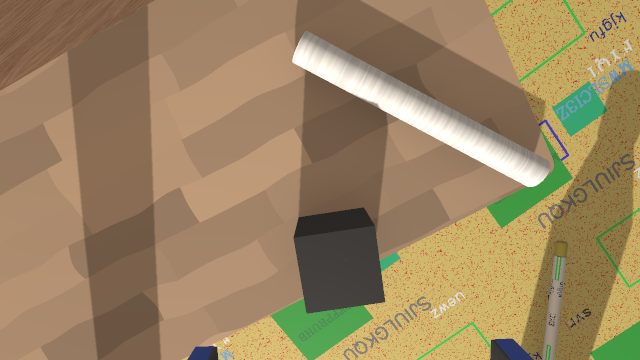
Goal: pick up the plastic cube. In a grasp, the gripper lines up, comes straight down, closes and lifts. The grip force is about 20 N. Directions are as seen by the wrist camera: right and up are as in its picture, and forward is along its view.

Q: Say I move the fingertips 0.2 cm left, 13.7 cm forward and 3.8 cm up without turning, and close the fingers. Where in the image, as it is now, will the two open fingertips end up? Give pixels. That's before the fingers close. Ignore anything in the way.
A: (272, 211) and (394, 208)

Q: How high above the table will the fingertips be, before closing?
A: 2.9 cm

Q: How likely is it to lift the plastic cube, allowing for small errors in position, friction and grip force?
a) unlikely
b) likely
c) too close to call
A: a

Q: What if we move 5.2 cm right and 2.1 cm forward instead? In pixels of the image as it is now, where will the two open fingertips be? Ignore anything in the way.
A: (362, 332) and (592, 326)

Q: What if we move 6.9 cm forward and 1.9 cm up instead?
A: (257, 256) and (425, 252)
